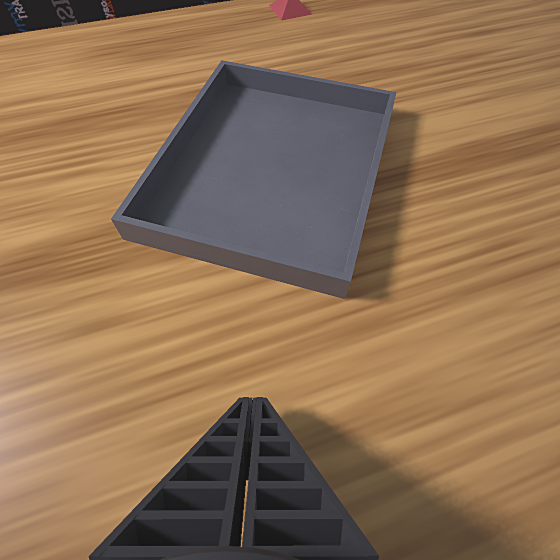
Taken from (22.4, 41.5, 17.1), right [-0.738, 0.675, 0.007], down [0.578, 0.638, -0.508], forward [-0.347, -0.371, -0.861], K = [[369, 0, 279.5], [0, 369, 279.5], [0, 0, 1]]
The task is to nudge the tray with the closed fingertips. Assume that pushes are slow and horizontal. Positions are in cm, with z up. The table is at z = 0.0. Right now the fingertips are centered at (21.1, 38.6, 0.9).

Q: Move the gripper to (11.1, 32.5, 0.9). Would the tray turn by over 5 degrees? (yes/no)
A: yes

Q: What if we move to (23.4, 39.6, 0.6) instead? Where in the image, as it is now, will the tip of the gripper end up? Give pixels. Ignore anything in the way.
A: (226, 476)

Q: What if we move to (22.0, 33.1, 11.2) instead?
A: (44, 165)

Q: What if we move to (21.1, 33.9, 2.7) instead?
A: (180, 322)

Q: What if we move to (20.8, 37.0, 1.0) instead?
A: (235, 380)

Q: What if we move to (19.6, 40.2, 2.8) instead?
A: (309, 408)
